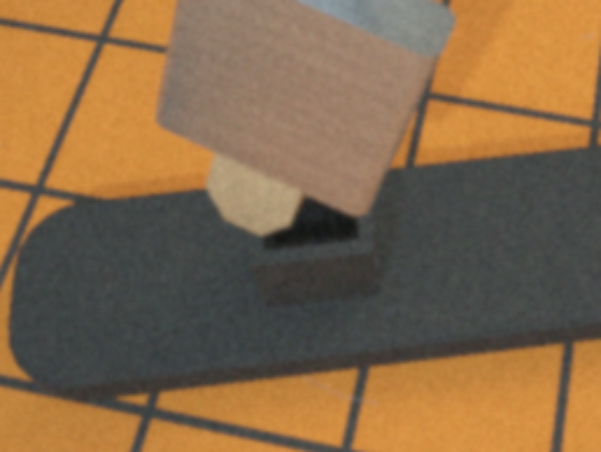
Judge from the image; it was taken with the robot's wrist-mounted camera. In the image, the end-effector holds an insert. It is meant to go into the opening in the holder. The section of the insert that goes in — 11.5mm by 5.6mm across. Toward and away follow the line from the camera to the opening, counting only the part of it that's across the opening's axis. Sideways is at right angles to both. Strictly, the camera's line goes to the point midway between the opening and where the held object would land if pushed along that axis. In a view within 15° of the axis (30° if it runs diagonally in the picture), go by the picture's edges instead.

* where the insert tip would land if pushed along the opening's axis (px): [250, 230]
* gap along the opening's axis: 3 mm
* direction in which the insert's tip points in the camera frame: [-0.29, 0.74, 0.61]
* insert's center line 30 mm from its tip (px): [298, 59]
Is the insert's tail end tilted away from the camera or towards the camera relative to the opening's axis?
away
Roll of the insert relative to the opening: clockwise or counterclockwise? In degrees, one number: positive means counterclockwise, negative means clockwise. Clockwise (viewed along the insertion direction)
-26
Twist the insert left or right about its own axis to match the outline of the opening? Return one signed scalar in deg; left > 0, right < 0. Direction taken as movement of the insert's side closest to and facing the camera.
-26
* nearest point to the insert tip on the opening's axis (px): [307, 211]
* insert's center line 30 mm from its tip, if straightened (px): [206, 112]
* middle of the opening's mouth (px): [309, 221]
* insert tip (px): [246, 220]
